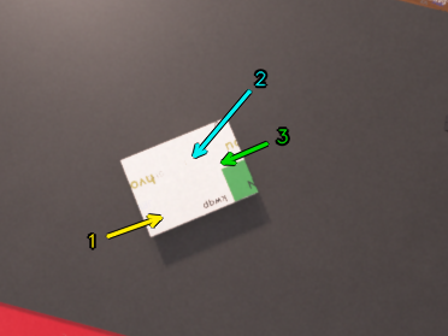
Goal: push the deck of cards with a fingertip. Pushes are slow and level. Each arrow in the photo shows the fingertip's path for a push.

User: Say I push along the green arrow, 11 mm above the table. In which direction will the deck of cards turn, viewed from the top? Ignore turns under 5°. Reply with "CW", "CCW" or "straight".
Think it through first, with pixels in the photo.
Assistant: The push goes from (266, 143) to (223, 162).
In the photo, it goes mostly left.
The center of mass is at (189, 177).
The push's line passes through the center of mass.
Pushing left, through the center of mass, slides it with almost no turn.
Answer: straight
